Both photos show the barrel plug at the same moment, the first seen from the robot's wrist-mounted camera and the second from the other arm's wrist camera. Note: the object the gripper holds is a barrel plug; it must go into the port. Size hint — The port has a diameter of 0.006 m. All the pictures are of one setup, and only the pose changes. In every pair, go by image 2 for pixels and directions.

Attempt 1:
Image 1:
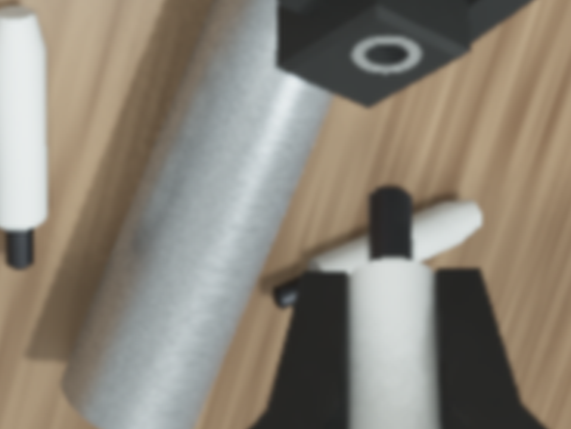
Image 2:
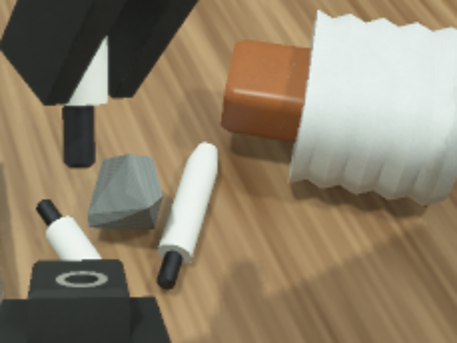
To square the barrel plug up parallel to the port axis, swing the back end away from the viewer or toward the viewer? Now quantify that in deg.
0°

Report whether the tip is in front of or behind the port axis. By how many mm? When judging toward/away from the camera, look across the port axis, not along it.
0.0 mm

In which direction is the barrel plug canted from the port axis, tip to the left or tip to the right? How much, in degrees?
0°

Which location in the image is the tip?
[79, 167]

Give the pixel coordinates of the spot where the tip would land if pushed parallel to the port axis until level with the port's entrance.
[81, 279]

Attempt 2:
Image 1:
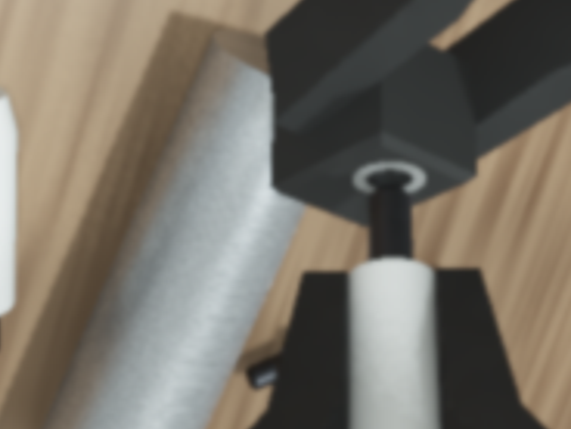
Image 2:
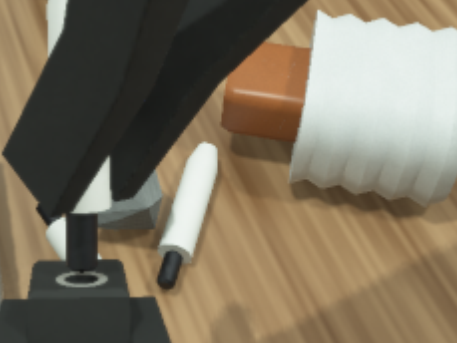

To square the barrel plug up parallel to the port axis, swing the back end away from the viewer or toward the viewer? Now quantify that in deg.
0°

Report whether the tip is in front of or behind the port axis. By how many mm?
In front, 0.1 mm

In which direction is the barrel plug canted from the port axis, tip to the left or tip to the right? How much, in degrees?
0°

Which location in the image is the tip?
[82, 269]

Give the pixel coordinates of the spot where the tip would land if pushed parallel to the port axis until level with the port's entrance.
[82, 279]

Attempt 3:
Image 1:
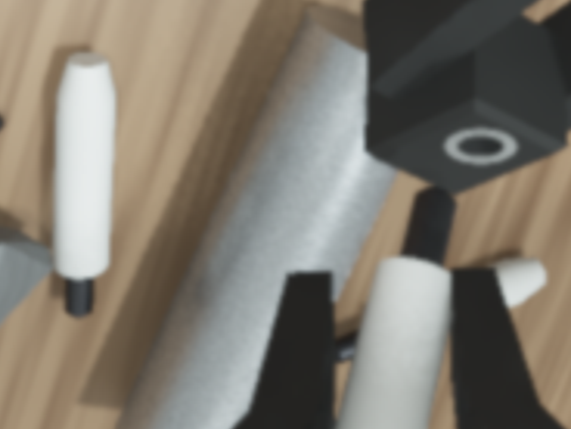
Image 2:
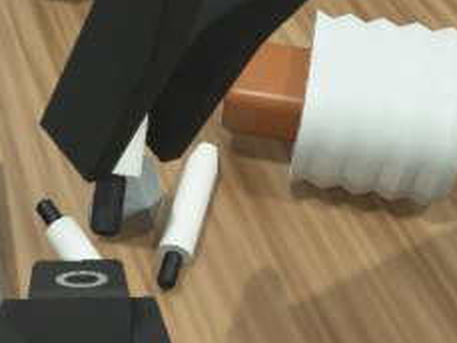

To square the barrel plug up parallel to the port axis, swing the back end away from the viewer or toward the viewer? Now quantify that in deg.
Toward, 8°

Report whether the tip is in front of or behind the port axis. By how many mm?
Behind, 3.5 mm

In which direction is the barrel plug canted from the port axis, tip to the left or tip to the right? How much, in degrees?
Left, 8°

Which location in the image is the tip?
[104, 234]

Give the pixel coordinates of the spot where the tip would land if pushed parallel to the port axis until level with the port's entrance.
[105, 273]
